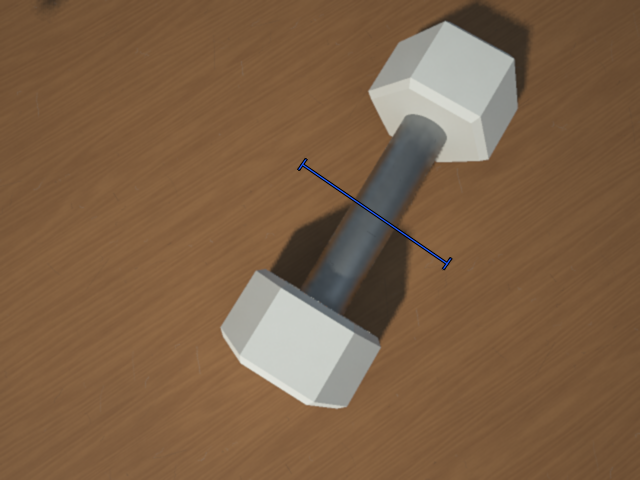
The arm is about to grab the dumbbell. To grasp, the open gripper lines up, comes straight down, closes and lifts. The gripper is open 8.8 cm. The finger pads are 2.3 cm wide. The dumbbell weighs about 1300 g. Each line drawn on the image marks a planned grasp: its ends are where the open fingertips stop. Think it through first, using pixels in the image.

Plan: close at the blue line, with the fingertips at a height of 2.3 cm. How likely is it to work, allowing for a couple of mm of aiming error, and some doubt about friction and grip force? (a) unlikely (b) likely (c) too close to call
Open fingertips: (302, 164) and (447, 263)
Way in: clear.
The fingers overlap it by 1.9 cm from their tips.
Width at the pads: 2.5 cm
Once gripped, the pads press on it head-on.
Weight: about 1300 g
Center of mass: (374, 213), 0.2 cm horizontally from the middle of where it's gripped
The pads can hold that.
Answer: b
